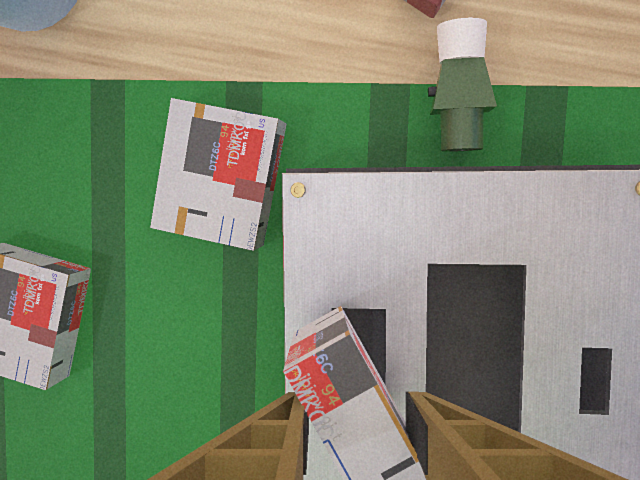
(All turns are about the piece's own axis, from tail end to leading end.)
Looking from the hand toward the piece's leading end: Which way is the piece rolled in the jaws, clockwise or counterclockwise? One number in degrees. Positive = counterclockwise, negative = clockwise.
29
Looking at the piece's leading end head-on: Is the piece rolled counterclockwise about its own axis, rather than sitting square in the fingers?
No
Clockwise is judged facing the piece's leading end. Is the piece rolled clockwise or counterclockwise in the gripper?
Clockwise
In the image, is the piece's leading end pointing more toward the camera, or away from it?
Away
